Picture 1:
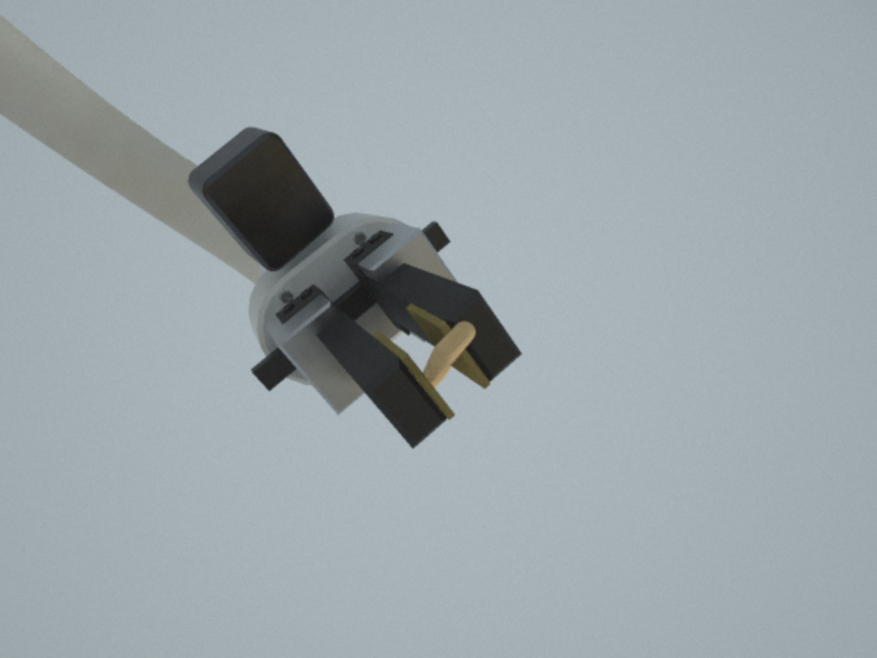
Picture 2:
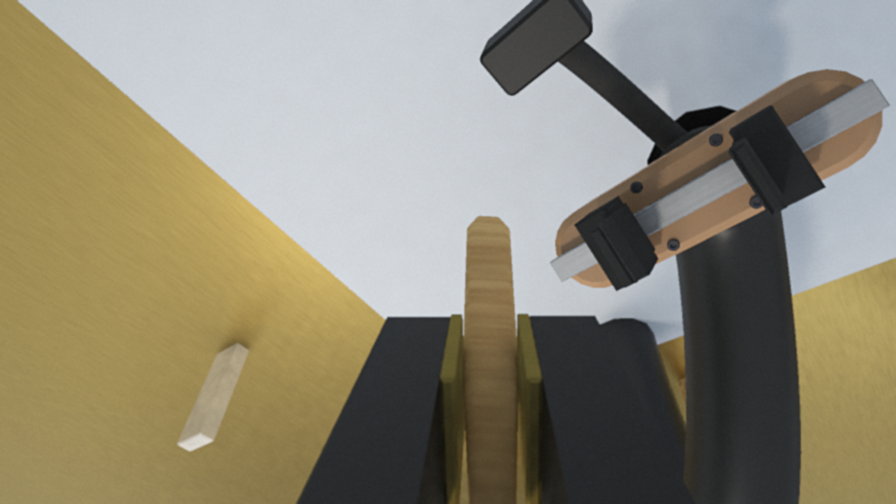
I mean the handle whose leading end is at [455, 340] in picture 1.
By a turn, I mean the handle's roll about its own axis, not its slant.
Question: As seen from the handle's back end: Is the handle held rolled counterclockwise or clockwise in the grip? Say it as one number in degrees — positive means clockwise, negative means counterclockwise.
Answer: 5
